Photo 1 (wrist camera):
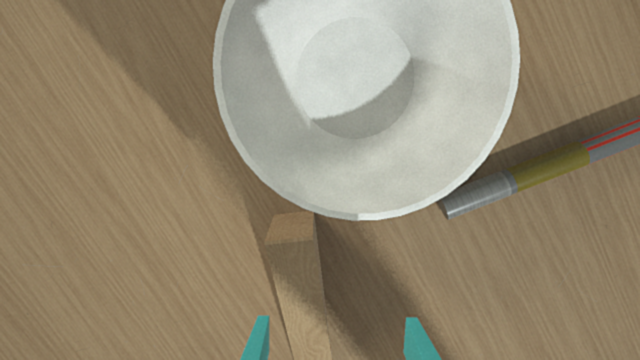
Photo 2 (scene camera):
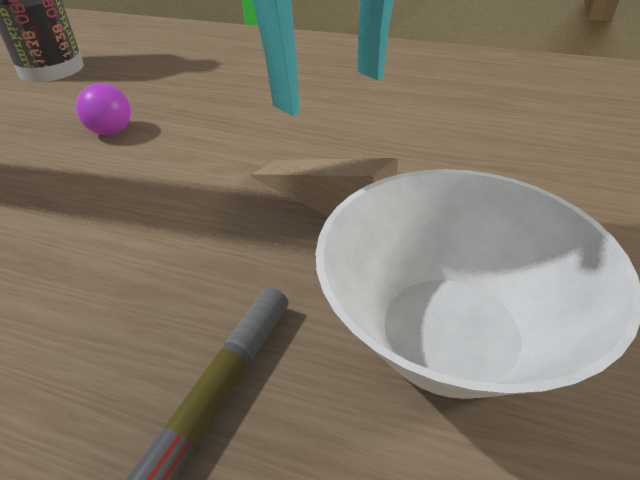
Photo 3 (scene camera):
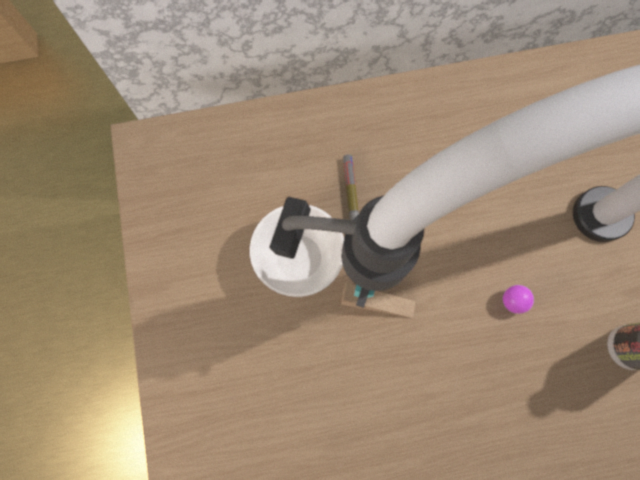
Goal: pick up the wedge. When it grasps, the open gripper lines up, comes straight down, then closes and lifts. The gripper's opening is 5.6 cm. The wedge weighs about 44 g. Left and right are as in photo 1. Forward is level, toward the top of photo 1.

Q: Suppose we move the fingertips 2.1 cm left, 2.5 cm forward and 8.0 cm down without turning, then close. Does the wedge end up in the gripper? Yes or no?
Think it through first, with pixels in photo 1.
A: Open fingertips: [249, 217] and [342, 219]
Their height above the table: 1.6 cm
Way in: clear.
The fingers overlap it by 3.2 cm from their tips.
Width at the pads: 2.5 cm
Once gripped, the pads press on it head-on.
Weight: about 44 g
Center of mass: [300, 280], 3.8 cm horizontally from the middle of where it's gripped
The pads can hold that.
Answer: Yes

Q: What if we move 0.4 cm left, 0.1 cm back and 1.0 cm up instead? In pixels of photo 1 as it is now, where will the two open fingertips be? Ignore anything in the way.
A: [255, 351] and [399, 353]
